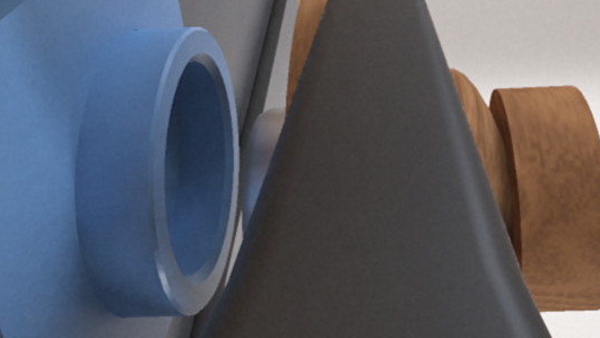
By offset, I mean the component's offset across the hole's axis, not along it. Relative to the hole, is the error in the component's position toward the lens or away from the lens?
Away from the lens

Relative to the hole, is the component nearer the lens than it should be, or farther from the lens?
Farther

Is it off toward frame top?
No
